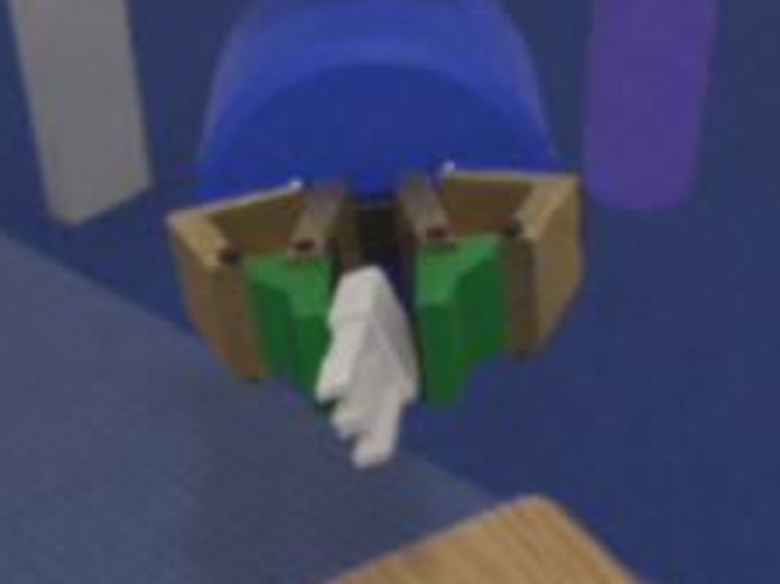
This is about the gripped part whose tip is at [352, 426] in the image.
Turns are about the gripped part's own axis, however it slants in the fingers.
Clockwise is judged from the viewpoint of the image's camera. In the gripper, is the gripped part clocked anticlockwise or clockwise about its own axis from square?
anticlockwise
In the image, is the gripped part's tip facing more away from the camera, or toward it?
toward
